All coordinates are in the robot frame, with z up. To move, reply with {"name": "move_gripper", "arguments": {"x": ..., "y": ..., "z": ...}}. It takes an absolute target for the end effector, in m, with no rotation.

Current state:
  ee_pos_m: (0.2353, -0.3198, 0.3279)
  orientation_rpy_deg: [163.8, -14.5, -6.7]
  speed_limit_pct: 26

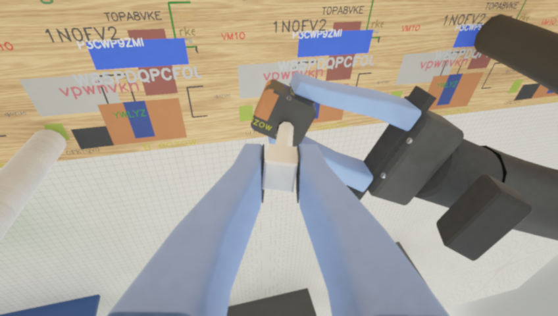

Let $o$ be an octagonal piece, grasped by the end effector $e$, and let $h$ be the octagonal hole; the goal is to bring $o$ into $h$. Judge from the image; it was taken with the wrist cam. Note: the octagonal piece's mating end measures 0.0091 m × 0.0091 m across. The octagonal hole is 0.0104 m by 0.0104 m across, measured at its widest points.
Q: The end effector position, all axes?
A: (0.2353, -0.3198, 0.3279)
